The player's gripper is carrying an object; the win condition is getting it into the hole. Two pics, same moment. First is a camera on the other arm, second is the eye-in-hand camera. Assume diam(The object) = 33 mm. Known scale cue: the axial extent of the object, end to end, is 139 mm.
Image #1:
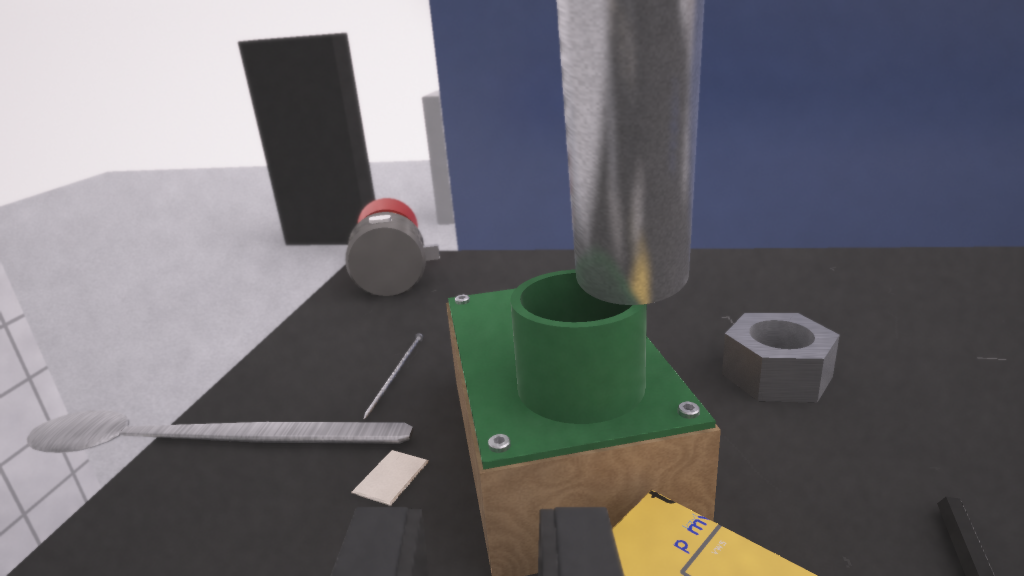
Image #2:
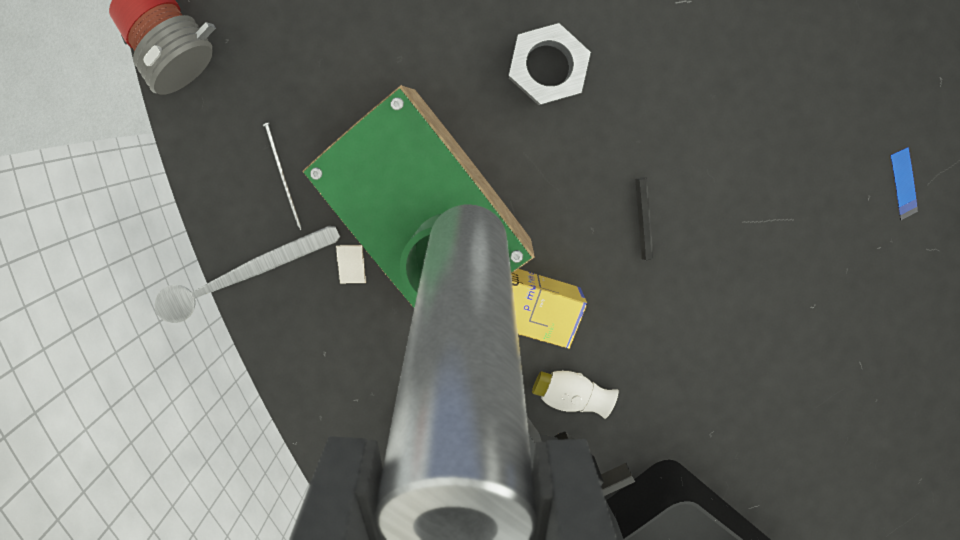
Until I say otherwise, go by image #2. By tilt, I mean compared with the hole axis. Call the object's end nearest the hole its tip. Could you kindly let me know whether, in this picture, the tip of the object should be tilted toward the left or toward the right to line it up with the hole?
The tip should be tilted toward the right.
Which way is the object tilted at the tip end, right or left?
Left
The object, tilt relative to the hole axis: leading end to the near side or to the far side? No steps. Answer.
near side
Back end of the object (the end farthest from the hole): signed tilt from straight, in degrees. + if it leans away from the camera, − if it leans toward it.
9°
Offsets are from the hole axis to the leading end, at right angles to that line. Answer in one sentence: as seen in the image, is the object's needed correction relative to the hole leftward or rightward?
Its needed correction is leftward.
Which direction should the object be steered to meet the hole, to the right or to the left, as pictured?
It should be steered to the left.
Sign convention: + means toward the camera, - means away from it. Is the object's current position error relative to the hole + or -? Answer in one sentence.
The error is +.
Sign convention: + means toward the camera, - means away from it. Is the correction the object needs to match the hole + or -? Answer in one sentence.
The correction is -.
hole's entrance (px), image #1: (577, 295)
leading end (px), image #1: (631, 271)
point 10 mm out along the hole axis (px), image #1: (576, 263)
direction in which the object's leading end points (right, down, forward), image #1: [0.12, 0.81, 0.57]
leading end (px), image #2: (468, 240)
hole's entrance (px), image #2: (443, 269)
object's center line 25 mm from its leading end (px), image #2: (467, 267)
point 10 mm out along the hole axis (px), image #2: (440, 276)
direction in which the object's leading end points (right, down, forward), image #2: [0.00, -0.47, 0.88]
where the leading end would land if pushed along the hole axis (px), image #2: (468, 238)
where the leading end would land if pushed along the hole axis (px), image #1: (631, 281)
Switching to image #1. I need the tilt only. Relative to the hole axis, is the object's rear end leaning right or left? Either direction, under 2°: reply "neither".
neither
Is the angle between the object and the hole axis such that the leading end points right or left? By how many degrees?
1° right
